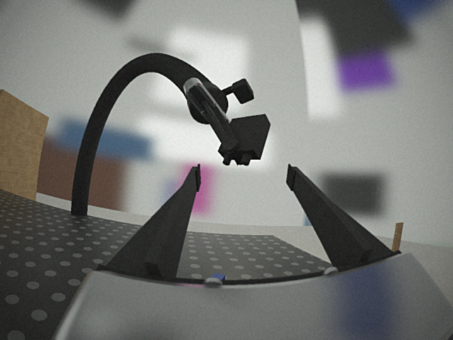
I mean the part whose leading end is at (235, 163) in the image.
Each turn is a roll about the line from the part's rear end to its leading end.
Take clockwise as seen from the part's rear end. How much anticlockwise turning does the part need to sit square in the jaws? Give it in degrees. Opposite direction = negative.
-1

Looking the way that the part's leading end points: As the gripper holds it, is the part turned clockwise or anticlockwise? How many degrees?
anticlockwise, 1 degree
